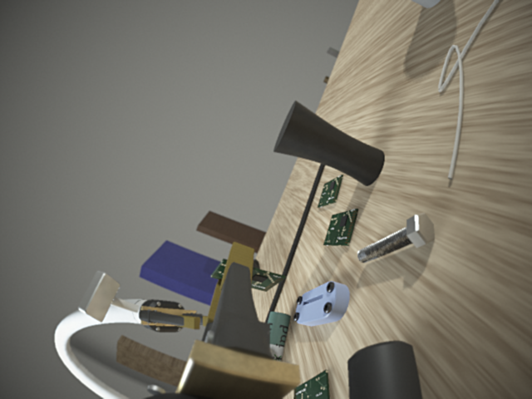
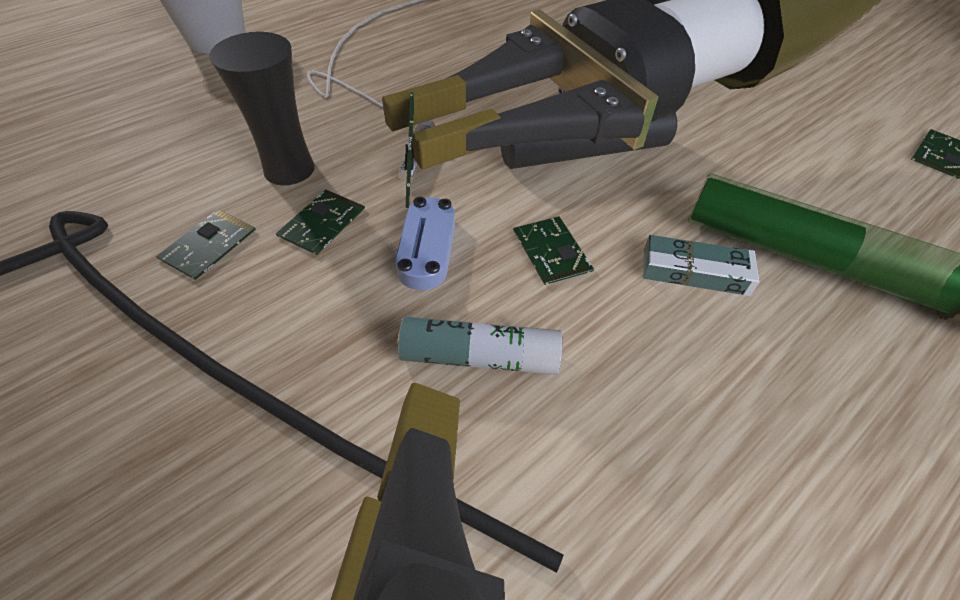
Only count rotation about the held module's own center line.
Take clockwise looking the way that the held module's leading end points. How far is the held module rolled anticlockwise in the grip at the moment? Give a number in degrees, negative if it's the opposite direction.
-26

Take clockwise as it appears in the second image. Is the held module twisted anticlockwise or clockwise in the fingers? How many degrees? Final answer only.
clockwise, 26°
